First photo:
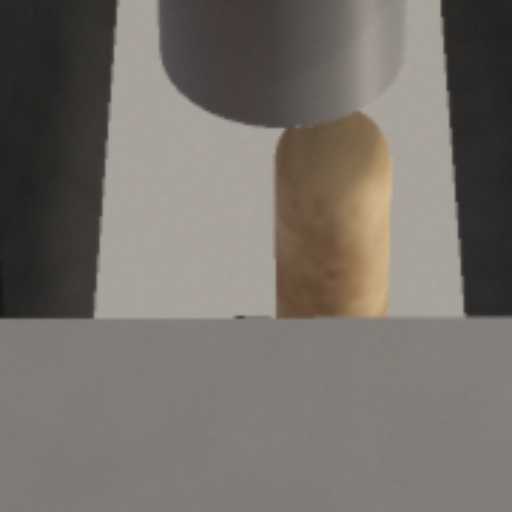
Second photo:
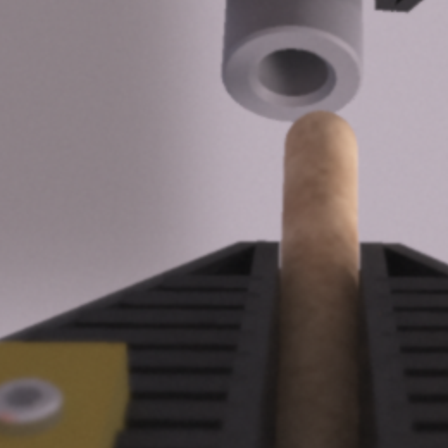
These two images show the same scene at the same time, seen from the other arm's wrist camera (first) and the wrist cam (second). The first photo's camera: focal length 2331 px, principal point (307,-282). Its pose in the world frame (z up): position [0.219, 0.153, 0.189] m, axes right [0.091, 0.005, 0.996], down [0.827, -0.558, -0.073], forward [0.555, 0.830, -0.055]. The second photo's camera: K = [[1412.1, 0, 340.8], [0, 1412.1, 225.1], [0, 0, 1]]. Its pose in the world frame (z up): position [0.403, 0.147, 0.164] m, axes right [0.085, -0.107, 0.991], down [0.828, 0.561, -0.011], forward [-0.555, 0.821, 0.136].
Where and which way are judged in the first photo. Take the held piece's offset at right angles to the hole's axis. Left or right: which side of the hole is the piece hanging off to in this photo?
right
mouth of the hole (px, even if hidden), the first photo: (283,48)
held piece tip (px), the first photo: (332,120)
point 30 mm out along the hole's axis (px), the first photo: (288,398)
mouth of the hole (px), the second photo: (292,78)
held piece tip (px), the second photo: (321,119)
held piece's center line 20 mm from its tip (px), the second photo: (319,288)
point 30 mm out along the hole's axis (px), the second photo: (286,332)
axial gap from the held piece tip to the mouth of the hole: 5.4 mm
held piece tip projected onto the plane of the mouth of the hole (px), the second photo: (321,78)
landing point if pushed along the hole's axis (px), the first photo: (332,51)
